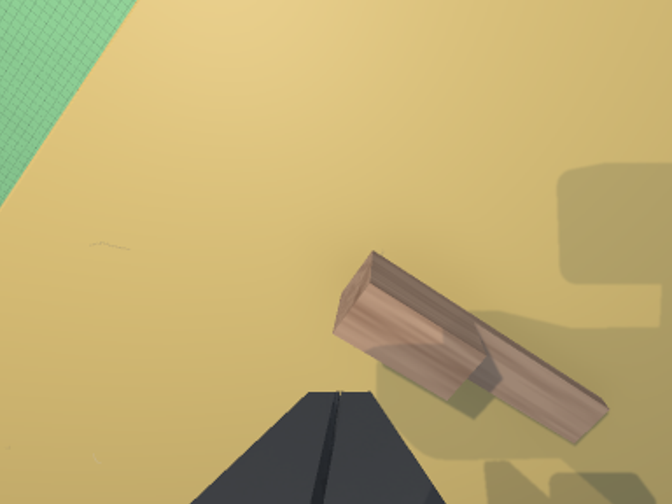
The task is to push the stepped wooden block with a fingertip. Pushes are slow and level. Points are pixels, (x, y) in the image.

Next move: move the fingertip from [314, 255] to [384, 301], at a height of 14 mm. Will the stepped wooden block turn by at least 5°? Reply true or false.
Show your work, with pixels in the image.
In the image, it goes mostly right.
The center of mass is at [443, 339].
The push's line passes through the center of mass.
Pushing right, through the center of mass, slides it with almost no turn.
Answer: false
